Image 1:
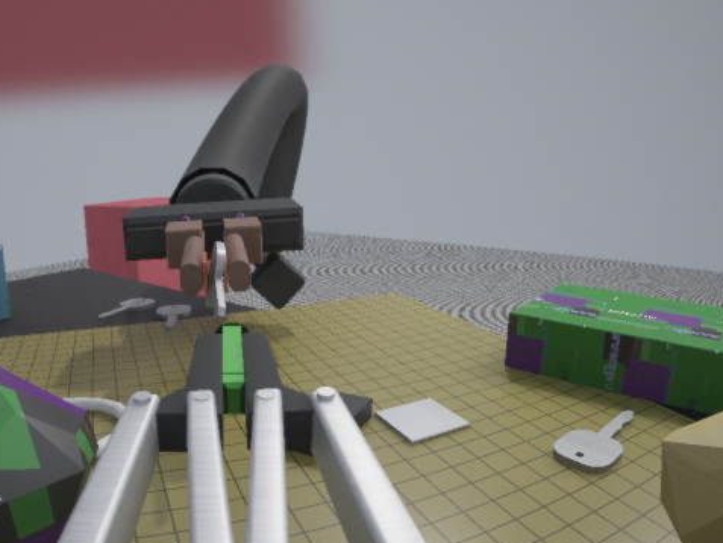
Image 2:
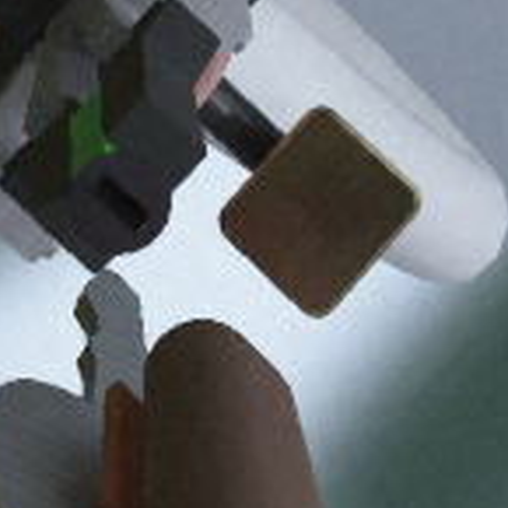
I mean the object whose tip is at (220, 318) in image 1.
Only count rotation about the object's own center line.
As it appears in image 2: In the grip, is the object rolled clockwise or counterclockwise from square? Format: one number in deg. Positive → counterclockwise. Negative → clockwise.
14
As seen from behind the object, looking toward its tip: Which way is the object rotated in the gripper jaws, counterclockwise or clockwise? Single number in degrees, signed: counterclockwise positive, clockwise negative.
14
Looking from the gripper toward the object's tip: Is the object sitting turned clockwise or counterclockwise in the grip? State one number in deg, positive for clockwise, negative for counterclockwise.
-14
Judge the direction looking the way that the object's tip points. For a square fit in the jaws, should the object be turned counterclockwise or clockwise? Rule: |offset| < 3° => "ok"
Clockwise
